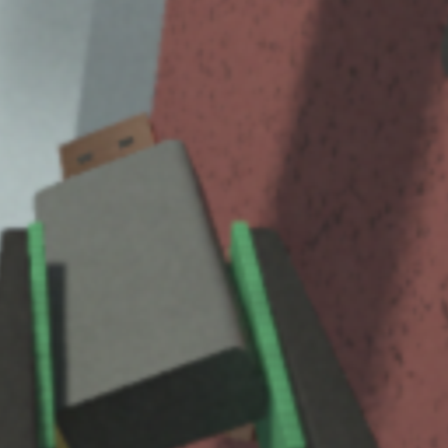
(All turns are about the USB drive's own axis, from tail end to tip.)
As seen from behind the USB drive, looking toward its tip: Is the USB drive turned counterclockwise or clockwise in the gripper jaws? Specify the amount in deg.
23.3° counterclockwise
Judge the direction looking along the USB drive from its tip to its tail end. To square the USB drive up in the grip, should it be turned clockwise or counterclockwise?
Counterclockwise
